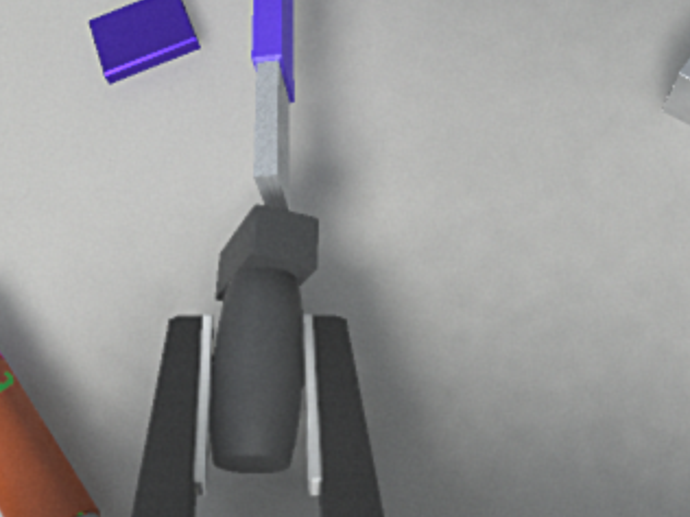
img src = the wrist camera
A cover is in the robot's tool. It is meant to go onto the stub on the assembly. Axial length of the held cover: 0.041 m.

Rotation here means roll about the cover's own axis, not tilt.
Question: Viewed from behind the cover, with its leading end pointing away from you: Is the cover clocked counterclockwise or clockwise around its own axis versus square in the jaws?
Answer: clockwise
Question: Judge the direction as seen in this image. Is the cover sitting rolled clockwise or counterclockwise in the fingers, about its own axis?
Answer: clockwise
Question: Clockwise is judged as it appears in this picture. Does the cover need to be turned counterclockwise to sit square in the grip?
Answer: yes
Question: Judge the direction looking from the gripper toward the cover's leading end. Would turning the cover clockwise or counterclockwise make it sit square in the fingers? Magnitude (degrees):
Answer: 19° counterclockwise
